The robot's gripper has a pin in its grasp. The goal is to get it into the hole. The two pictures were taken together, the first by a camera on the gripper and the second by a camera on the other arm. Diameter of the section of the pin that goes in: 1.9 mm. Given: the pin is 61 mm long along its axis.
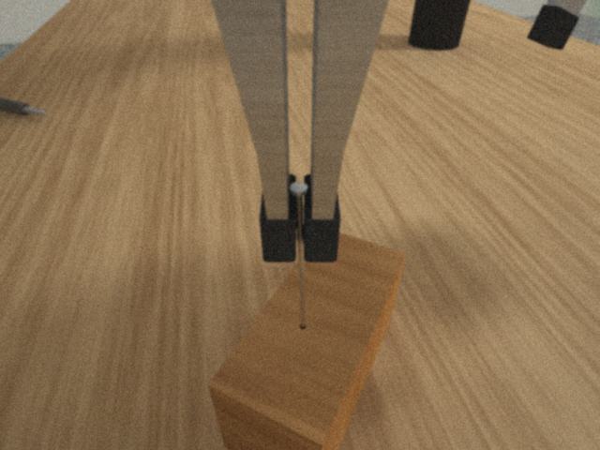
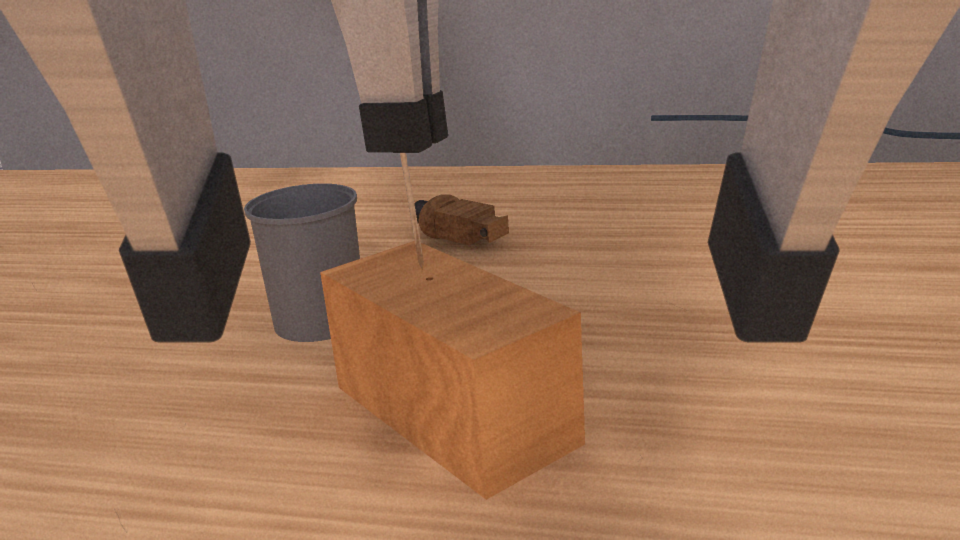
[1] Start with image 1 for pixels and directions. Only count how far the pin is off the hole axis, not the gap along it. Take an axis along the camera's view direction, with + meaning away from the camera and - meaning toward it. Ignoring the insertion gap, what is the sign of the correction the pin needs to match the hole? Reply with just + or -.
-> +

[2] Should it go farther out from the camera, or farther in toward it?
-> Farther out from the camera, 2.3 mm.

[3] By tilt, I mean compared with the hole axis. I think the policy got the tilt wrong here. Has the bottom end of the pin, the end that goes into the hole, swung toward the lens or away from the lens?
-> away

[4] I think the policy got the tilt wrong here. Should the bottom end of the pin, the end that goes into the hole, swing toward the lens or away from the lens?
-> toward

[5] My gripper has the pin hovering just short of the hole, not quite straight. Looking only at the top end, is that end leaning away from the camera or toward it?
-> Toward the camera.
